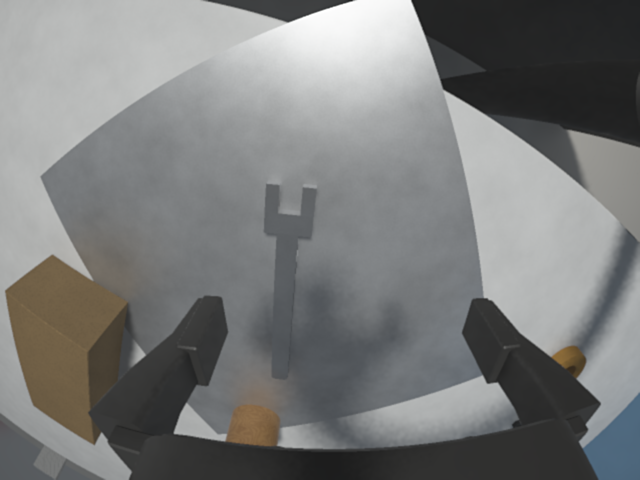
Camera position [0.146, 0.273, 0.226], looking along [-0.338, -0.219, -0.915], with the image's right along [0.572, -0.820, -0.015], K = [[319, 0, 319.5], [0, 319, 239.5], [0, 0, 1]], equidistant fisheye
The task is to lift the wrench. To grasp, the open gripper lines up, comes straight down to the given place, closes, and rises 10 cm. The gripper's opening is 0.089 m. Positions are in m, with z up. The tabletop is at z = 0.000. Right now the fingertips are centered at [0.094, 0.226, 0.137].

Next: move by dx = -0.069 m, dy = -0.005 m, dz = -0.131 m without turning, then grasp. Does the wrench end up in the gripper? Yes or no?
Yes

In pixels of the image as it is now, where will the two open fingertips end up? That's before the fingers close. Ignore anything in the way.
[236, 275] and [346, 278]

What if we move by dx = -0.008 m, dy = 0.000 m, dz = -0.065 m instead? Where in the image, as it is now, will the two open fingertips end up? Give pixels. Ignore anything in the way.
[251, 252] and [412, 255]

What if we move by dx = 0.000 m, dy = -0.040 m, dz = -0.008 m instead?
[316, 350] and [509, 341]
